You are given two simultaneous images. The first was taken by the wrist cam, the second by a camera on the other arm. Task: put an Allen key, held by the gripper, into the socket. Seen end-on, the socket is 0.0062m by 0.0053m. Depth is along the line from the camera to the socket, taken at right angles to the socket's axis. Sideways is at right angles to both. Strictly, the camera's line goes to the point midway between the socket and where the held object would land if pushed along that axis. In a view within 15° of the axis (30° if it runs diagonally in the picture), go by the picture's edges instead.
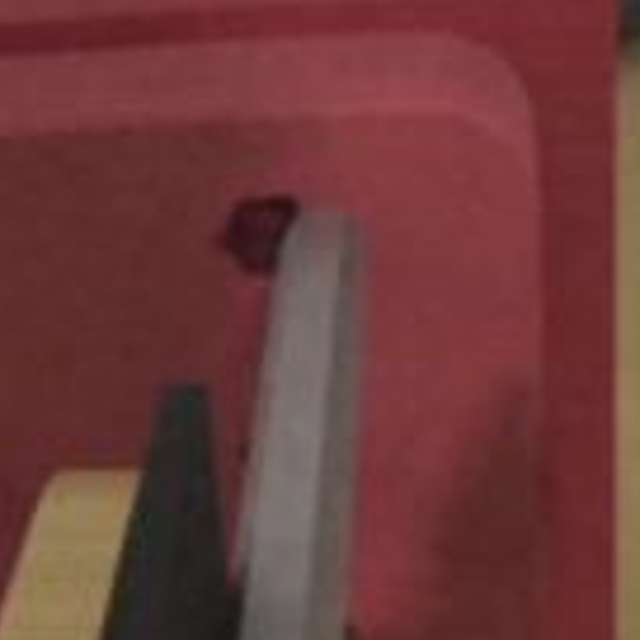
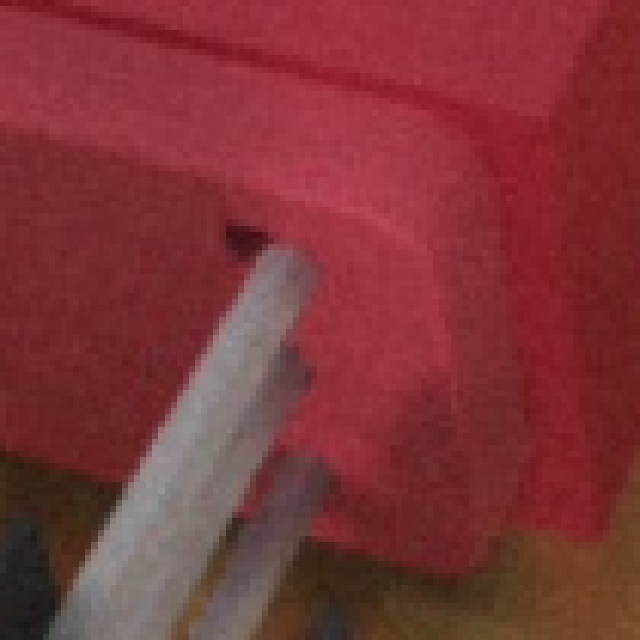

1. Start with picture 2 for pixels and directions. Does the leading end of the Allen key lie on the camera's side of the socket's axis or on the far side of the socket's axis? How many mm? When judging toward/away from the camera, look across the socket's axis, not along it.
1.5 mm to the camera's side
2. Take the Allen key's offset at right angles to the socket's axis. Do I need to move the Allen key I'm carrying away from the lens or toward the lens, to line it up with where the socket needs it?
I need to move it away from the lens.
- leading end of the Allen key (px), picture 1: (326, 239)
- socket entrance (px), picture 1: (268, 240)
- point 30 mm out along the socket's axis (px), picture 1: (222, 524)
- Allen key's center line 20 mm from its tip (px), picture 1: (306, 414)
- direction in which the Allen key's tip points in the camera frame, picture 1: [-0.03, -0.63, 0.78]
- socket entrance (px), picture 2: (252, 249)
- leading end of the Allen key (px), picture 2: (291, 261)
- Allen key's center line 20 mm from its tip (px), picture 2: (183, 453)
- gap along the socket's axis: 0.2 mm
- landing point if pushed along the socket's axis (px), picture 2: (291, 260)
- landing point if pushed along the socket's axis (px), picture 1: (326, 238)
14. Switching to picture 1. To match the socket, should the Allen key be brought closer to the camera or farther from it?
Farther
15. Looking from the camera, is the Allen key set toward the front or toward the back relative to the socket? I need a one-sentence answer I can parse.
It is set toward the front.
